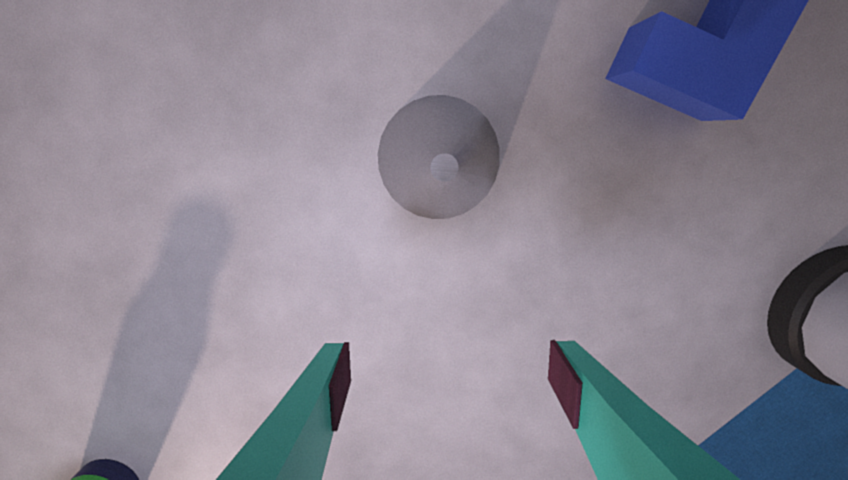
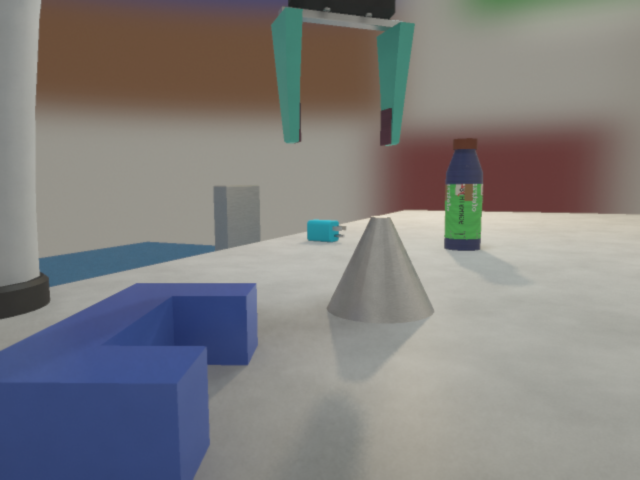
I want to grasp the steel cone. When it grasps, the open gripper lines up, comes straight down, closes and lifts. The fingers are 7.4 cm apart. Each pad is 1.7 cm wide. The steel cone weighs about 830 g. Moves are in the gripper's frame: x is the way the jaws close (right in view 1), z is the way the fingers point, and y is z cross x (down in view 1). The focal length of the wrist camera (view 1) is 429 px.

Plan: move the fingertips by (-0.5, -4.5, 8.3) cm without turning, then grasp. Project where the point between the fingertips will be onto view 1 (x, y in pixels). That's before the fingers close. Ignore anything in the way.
(430, 204)

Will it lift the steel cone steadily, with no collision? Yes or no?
No
